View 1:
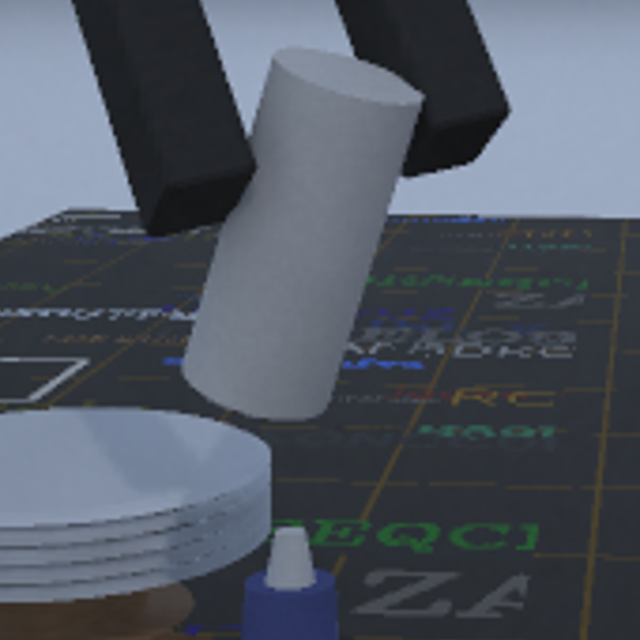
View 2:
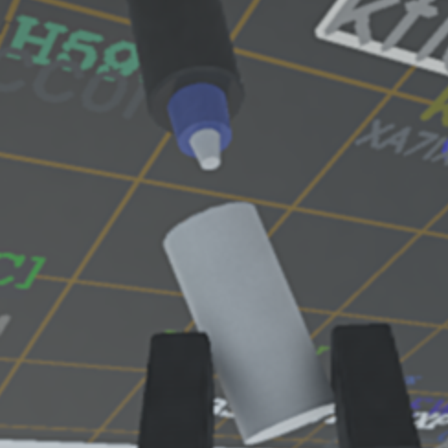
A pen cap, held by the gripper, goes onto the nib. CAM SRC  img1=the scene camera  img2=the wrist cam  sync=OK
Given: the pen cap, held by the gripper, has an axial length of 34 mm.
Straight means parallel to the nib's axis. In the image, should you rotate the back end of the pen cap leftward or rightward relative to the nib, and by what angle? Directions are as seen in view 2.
Leftward, 10°
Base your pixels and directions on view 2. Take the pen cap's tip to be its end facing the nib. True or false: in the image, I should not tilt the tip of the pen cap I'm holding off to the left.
True
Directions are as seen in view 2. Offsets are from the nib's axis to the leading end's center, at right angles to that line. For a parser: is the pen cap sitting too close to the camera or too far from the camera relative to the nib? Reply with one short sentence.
It is too close to the camera.
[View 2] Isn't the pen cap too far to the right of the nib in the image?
No
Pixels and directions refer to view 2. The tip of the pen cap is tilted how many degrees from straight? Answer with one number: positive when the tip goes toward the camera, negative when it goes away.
+17°
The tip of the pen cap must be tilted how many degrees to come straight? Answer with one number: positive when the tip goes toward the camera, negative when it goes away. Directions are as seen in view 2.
-17°
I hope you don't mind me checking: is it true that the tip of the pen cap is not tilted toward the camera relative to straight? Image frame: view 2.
No
